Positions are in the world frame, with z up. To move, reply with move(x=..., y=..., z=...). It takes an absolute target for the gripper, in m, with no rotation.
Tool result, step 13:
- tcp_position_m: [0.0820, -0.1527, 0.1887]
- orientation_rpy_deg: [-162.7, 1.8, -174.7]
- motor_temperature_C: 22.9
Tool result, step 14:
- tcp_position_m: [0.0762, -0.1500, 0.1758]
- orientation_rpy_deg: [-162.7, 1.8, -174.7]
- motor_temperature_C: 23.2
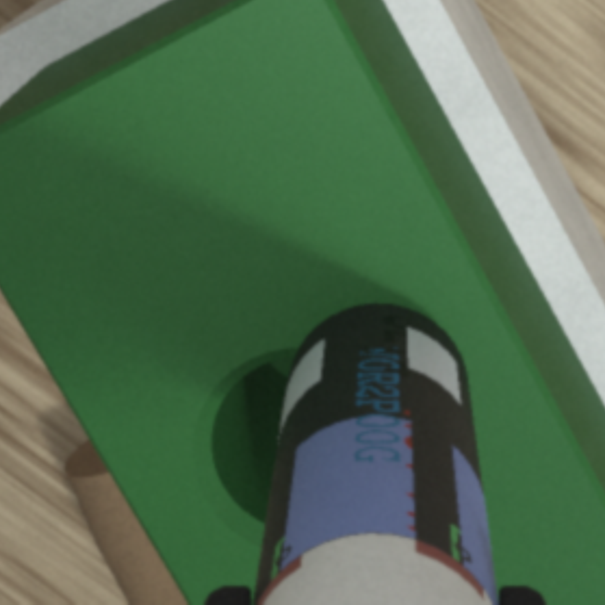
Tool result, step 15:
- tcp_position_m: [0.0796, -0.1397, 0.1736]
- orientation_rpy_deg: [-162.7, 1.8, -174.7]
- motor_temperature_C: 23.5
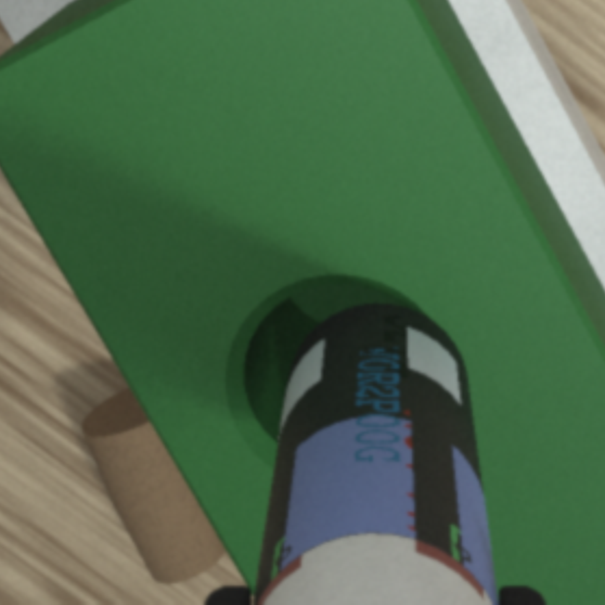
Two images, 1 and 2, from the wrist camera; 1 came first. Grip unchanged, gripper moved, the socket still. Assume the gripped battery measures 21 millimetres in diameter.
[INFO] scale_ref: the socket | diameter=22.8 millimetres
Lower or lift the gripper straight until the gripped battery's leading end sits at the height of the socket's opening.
move(x=0.0796, y=-0.1397, z=0.1731)
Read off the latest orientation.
[-162.7, 1.8, -174.7]
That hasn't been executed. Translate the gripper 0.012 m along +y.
move(x=0.0796, y=-0.1277, z=0.1736)
